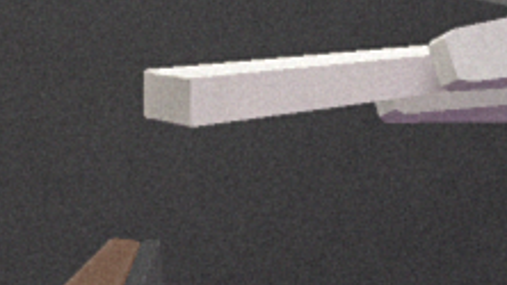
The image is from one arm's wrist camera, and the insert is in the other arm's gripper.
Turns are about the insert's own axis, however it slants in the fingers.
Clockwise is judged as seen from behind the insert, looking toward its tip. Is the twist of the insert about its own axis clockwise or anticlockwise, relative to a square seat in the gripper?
anticlockwise
